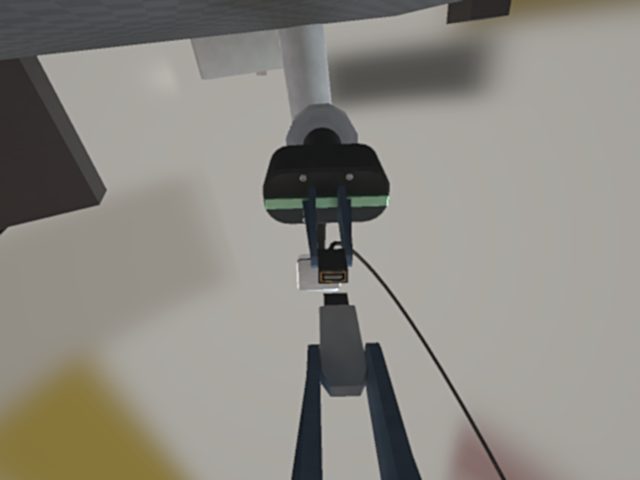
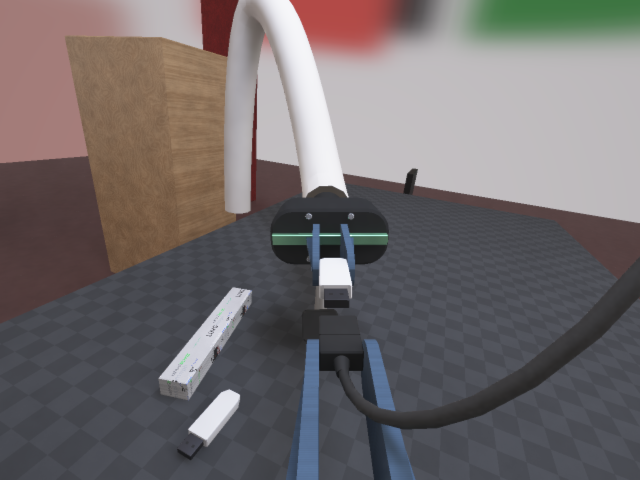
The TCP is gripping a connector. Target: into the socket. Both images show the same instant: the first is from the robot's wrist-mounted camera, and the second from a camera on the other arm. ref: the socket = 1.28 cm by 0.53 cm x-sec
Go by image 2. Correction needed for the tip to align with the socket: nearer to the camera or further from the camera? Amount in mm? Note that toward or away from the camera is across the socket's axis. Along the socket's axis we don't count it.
2.8 mm further
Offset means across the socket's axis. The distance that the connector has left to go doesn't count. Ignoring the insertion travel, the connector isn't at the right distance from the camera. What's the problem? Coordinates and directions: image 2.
It's too close to the camera.
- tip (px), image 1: [335, 295]
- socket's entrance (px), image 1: [333, 276]
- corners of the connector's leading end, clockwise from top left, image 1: [323, 292], [347, 291], [347, 299], [323, 299]
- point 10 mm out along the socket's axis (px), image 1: [334, 288]
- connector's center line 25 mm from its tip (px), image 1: [339, 332]
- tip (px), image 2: [336, 303]
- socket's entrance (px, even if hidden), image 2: [337, 324]
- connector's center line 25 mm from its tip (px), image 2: [334, 280]
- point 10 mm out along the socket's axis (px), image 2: [336, 312]
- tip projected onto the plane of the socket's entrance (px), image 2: [338, 318]
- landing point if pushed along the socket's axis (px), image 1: [333, 281]
